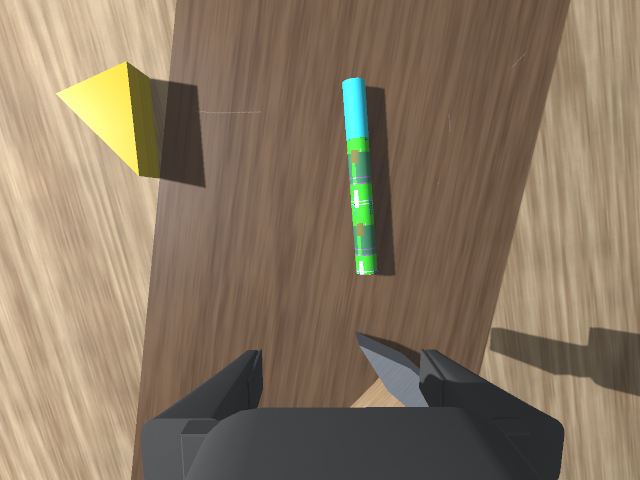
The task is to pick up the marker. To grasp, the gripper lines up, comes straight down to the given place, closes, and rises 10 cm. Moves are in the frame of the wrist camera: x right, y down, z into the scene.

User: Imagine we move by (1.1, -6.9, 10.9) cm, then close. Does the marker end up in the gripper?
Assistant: Yes

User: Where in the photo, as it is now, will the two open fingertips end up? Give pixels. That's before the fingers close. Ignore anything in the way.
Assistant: (302, 221) and (389, 221)

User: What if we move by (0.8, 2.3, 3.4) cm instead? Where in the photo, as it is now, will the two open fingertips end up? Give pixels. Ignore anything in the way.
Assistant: (289, 386) and (415, 386)

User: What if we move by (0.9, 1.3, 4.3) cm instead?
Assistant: (292, 360) and (411, 359)
